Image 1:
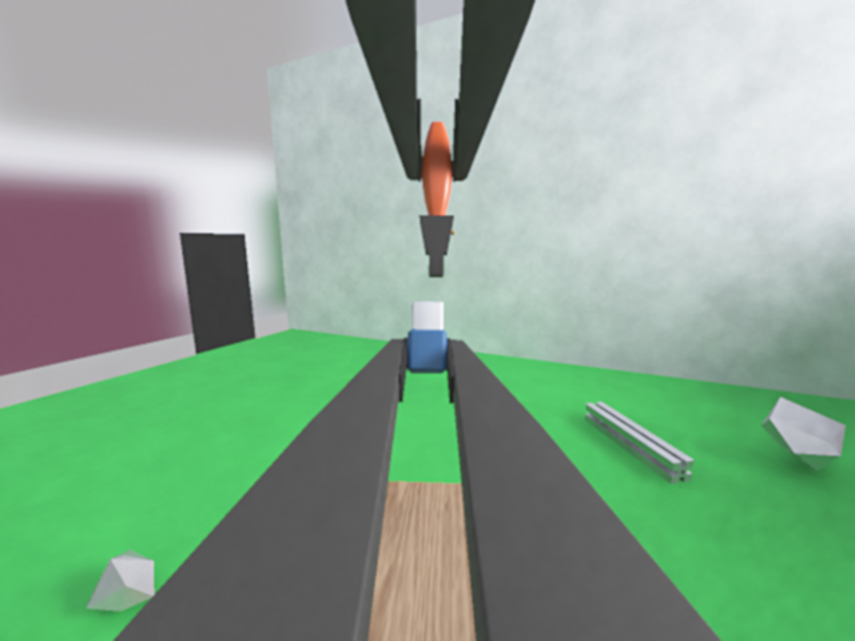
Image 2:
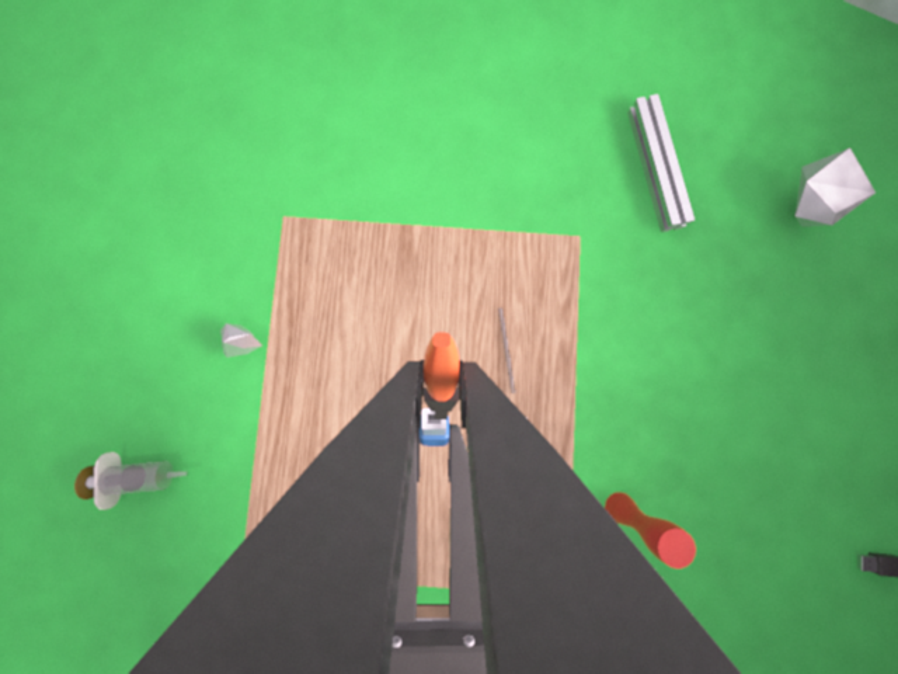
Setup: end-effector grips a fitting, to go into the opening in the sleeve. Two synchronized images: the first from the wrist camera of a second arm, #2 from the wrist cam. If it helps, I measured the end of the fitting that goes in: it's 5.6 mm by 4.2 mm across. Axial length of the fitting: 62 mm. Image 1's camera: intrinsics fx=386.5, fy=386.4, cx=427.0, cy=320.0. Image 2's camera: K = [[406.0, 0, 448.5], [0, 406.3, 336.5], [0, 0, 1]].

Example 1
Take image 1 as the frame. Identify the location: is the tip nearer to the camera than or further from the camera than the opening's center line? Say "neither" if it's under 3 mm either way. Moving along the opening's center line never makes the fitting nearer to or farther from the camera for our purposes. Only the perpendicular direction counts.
neither

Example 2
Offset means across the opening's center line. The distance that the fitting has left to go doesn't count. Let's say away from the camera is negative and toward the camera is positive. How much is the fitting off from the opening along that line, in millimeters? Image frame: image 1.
+1.9 mm

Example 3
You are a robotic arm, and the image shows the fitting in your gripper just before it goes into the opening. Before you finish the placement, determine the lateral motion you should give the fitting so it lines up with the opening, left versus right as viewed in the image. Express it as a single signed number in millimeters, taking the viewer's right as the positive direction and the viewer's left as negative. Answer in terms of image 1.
-2.9 mm

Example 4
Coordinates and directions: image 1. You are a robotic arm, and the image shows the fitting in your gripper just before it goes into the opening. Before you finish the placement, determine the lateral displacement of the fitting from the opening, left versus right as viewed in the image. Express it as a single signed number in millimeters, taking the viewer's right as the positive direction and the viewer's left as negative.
+2.9 mm

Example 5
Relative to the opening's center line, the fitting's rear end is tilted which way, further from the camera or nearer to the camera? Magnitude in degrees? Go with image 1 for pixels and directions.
Further, 1 degree

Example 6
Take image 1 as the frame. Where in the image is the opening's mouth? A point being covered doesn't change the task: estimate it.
(427, 305)

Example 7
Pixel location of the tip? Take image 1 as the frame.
(436, 276)

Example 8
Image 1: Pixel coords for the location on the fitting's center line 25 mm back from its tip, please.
(436, 212)

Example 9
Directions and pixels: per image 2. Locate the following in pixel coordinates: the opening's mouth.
(434, 418)

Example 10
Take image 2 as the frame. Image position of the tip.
(440, 415)

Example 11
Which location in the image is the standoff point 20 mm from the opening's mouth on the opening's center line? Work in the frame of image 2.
(434, 402)

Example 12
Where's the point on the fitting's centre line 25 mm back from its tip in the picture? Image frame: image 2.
(441, 391)

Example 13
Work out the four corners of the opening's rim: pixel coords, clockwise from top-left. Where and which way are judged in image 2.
(427, 413), (441, 413), (441, 424), (426, 424)

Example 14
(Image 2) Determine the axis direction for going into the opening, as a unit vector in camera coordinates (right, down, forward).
[-0.03, 0.50, 0.87]

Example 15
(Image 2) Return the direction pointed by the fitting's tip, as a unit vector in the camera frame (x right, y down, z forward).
[-0.02, 0.52, 0.86]

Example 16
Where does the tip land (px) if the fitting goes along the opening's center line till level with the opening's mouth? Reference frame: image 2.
(440, 423)

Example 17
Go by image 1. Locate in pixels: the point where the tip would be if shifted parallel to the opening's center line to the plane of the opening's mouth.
(435, 303)

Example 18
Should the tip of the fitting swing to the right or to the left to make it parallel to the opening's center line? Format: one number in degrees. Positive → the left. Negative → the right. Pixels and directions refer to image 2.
0
